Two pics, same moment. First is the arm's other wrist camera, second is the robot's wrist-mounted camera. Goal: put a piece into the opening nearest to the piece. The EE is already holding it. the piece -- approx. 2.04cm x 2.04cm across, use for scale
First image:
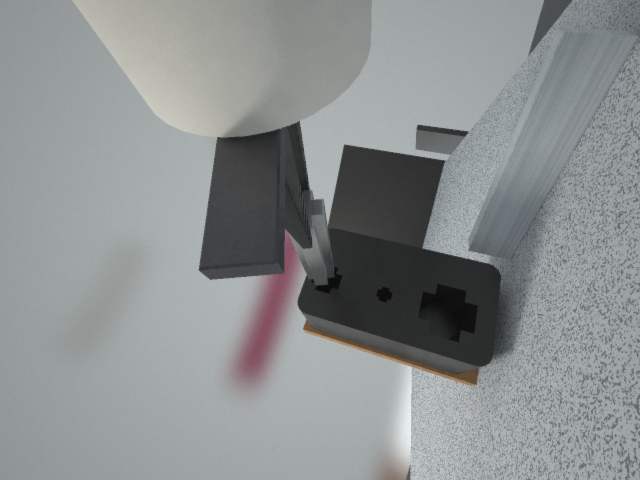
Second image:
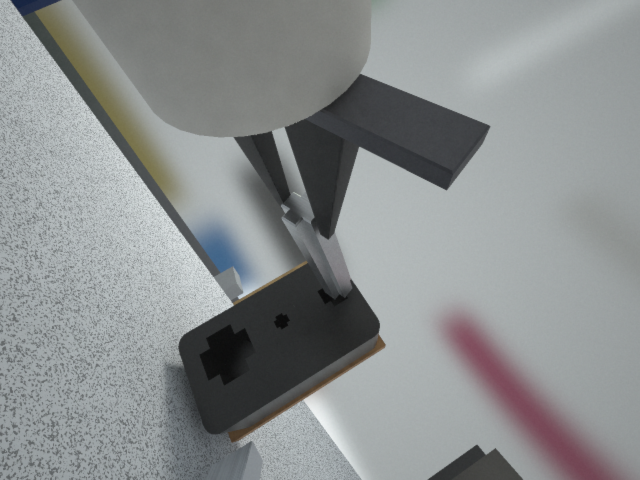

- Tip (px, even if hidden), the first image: (321, 272)
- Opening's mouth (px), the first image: (326, 278)
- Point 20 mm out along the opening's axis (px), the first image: (323, 269)
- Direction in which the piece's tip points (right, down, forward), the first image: [0.09, 0.36, 0.93]
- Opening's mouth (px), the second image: (333, 290)
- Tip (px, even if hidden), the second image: (338, 286)
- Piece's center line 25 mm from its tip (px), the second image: (332, 273)
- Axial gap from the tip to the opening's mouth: 7.0 mm
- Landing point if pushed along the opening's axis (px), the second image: (339, 288)
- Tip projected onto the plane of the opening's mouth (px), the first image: (322, 275)
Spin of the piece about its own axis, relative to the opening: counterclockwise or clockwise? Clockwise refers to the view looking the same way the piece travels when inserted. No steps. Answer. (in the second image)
Counterclockwise
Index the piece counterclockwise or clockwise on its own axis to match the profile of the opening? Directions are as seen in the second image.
Clockwise
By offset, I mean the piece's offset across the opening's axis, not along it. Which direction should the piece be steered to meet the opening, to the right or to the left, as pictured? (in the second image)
It should be steered to the left.
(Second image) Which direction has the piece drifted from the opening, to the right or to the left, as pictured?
It has drifted to the right.
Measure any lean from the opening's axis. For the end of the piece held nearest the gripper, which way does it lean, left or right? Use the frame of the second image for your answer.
left
